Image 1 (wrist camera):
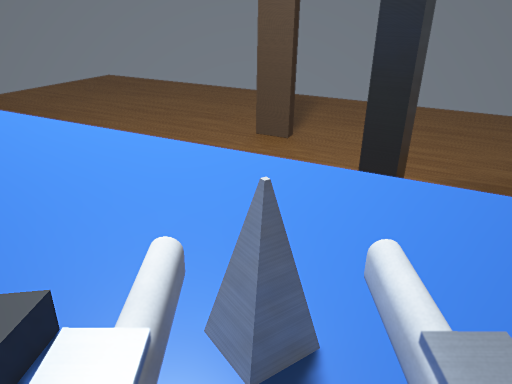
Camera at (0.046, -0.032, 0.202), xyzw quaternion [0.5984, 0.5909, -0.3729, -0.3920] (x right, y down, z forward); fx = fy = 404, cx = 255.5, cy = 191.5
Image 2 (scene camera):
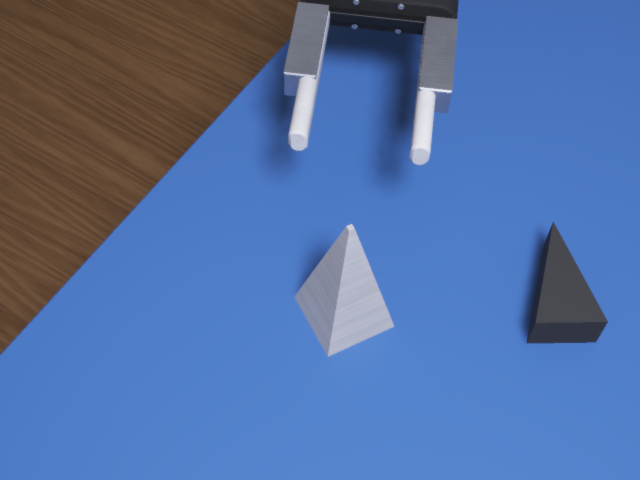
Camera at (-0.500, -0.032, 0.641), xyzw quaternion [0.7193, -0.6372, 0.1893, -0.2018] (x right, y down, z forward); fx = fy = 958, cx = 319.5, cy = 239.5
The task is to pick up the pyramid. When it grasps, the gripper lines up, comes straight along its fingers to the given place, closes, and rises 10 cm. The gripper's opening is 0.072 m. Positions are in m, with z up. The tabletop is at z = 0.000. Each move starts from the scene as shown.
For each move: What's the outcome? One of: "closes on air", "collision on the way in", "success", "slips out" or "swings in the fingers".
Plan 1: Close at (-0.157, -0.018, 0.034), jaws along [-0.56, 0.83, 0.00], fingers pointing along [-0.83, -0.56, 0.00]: success
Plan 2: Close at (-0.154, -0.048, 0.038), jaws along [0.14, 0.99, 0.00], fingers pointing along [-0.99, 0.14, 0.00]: collision on the way in
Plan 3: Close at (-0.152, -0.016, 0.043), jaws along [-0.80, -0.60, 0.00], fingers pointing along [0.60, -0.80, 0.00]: success
